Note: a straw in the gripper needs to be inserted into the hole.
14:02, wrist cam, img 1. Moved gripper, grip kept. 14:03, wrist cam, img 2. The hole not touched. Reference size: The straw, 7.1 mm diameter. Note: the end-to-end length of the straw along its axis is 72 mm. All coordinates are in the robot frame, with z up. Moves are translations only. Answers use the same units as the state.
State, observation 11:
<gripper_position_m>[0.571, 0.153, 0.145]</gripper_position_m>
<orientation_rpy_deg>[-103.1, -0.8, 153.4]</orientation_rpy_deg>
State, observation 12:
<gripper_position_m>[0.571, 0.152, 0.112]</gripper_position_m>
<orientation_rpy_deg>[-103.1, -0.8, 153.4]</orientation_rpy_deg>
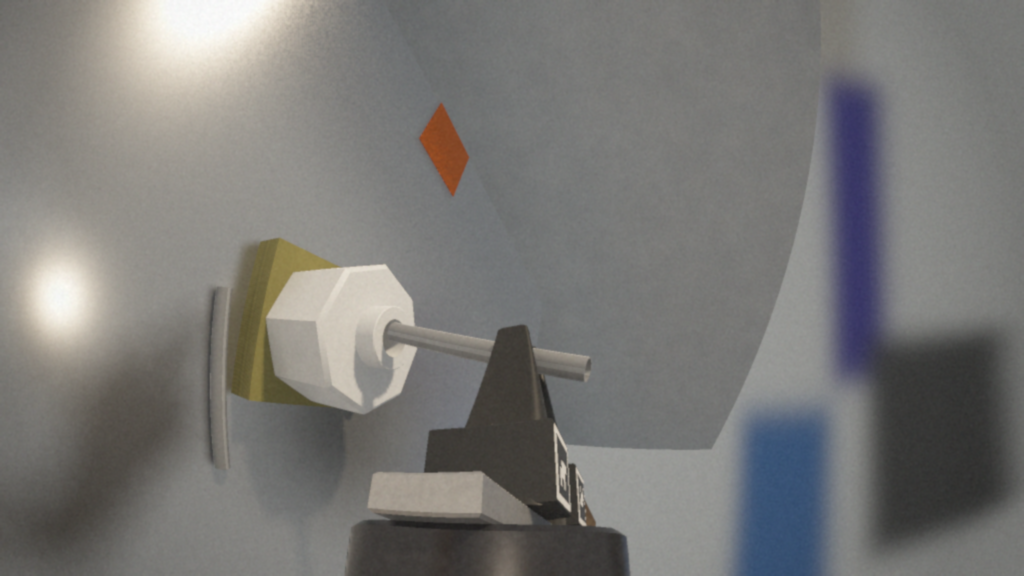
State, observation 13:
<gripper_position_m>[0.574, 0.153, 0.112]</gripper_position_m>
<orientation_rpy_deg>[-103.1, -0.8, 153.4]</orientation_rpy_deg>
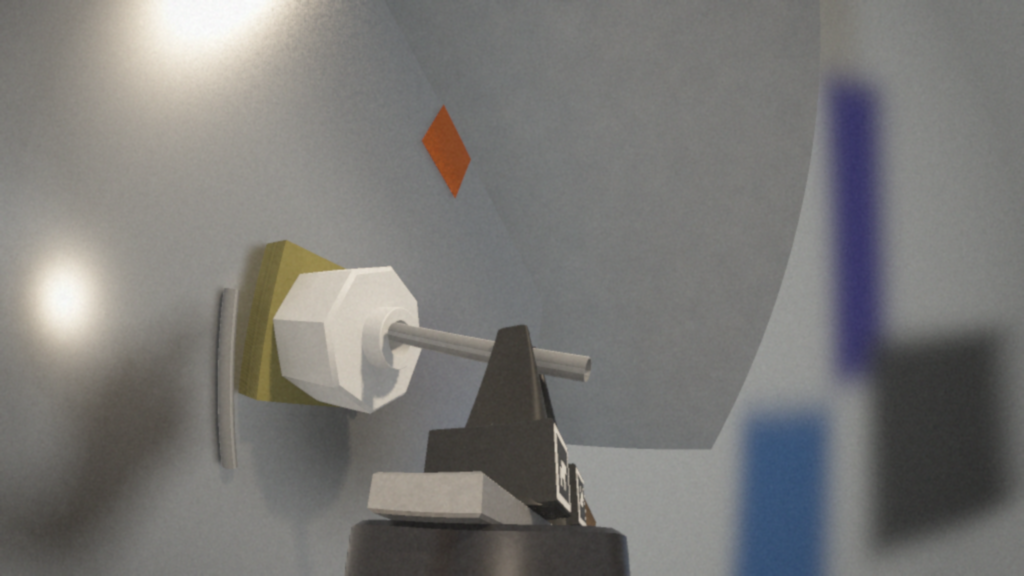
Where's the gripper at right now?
[0.574, 0.153, 0.112]
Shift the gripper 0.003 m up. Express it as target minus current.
[0.000, 0.000, 0.003]
